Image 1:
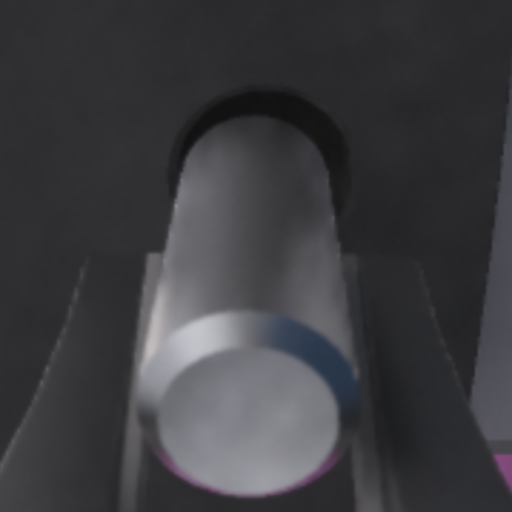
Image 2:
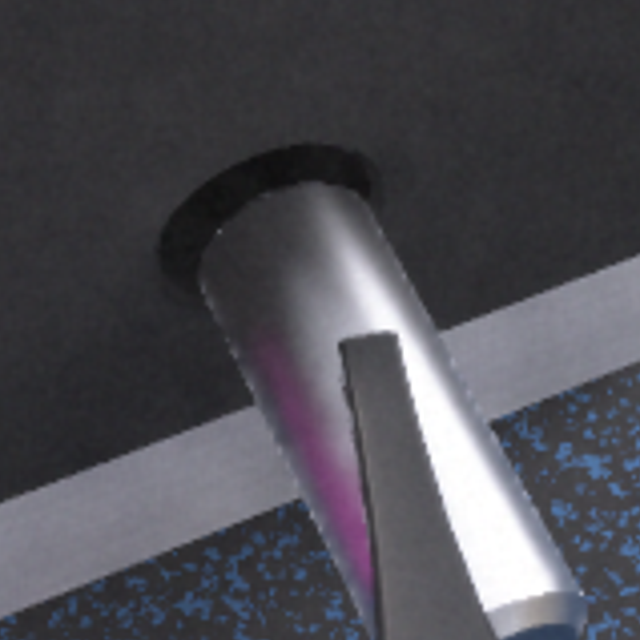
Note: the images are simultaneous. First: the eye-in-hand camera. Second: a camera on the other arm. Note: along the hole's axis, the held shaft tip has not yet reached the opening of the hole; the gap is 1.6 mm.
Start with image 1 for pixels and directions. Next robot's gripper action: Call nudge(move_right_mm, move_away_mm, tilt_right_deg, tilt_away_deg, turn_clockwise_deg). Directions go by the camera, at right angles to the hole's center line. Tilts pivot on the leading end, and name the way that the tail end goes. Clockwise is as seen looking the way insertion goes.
nudge(1.3, 0.3, 0, 0, 0)
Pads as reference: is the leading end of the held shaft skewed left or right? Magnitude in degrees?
Right, 1°
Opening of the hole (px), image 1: [264, 178]
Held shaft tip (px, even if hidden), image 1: [254, 180]
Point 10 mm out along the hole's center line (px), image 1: [265, 209]
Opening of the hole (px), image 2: [270, 231]
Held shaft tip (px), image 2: [278, 234]
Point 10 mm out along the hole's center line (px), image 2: [309, 306]
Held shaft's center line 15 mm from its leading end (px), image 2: [337, 348]
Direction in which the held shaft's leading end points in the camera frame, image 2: [-0.44, -0.78, 0.45]
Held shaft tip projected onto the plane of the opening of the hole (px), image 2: [272, 223]
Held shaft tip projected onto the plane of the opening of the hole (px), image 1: [254, 175]
